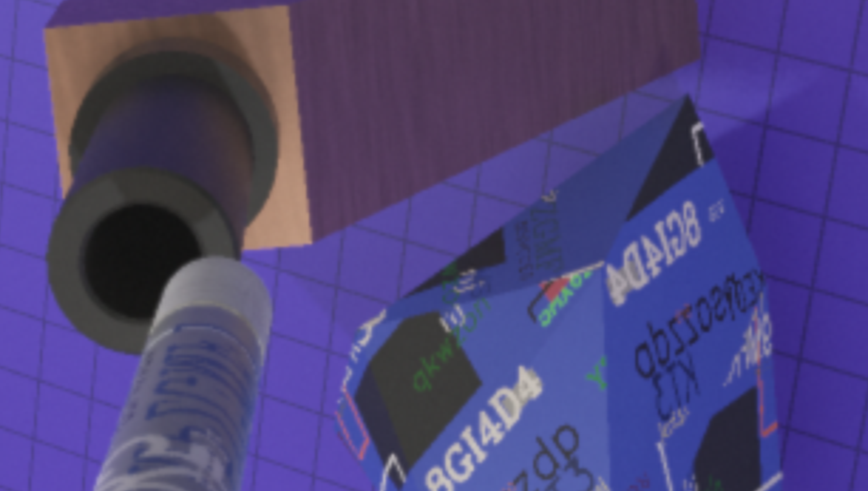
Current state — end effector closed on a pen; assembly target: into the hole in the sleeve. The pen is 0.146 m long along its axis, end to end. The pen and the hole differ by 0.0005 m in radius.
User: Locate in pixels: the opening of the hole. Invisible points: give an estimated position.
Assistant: (142, 263)

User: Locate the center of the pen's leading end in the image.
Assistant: (217, 307)

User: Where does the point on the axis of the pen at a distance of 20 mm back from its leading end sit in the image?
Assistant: (196, 385)

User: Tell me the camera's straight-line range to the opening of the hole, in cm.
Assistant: 19.9 cm

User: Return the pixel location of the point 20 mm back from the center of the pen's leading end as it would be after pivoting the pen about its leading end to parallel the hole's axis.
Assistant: (204, 390)

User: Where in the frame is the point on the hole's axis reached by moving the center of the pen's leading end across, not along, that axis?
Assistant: (131, 303)

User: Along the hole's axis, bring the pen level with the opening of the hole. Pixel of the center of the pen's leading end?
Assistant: (223, 266)

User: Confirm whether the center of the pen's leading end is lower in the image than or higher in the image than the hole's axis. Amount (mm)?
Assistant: 0 mm

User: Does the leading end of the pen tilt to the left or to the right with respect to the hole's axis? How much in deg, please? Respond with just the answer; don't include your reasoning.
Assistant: 1° right

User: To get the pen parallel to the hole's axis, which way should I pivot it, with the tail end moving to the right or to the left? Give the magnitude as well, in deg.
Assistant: 1° right

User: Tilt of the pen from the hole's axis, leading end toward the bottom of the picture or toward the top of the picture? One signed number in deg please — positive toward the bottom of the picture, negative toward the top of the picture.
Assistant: +1

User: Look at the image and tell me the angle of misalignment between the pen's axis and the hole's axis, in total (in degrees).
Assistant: 2
